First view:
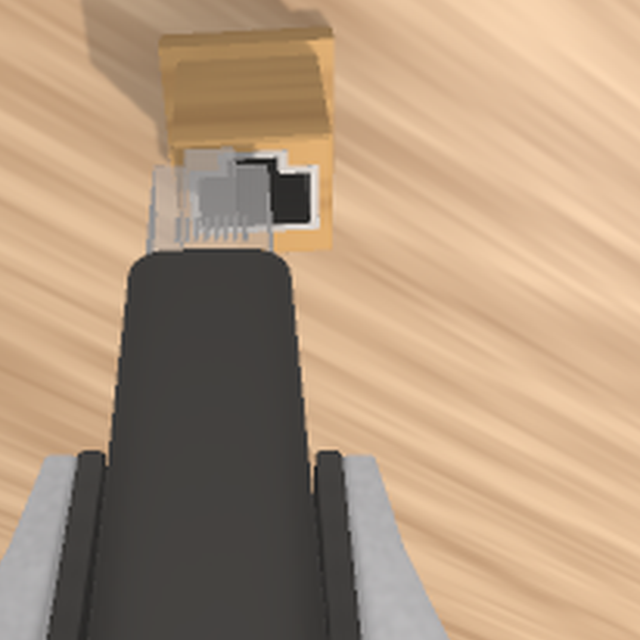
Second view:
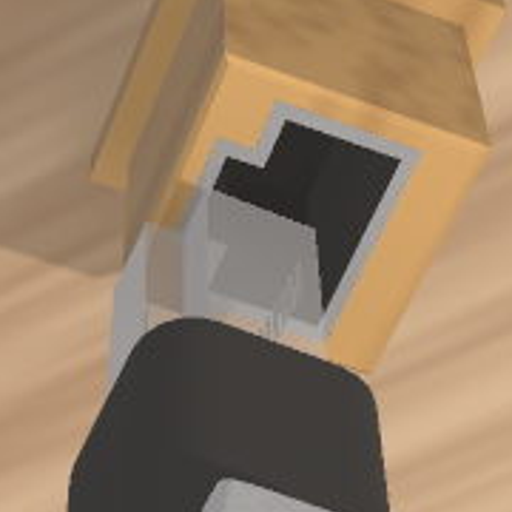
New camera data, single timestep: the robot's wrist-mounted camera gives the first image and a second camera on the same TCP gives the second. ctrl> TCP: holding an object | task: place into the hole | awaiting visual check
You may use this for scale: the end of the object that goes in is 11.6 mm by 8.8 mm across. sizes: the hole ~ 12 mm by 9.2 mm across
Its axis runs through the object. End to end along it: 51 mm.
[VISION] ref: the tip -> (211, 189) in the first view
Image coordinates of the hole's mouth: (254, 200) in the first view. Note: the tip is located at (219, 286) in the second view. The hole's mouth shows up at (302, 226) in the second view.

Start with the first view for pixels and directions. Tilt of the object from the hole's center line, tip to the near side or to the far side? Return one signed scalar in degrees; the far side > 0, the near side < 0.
-0.1
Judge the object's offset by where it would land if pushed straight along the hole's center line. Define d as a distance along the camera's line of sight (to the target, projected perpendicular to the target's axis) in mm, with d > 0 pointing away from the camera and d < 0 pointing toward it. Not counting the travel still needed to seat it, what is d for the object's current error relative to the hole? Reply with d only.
-3.2
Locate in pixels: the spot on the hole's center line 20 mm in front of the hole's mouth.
(262, 352)
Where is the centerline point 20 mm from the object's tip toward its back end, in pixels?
(210, 345)
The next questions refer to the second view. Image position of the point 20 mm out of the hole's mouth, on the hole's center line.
(317, 434)
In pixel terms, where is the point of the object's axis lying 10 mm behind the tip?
(220, 387)
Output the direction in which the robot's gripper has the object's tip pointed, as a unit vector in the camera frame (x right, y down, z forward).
[-0.01, -0.59, 0.81]
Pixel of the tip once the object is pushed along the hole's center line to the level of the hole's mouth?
(218, 270)
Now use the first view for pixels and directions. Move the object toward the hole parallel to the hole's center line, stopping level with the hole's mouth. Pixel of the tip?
(211, 178)
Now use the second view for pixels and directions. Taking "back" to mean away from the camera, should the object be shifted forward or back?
forward
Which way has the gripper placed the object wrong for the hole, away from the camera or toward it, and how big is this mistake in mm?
Away from the camera, 2.7 mm.
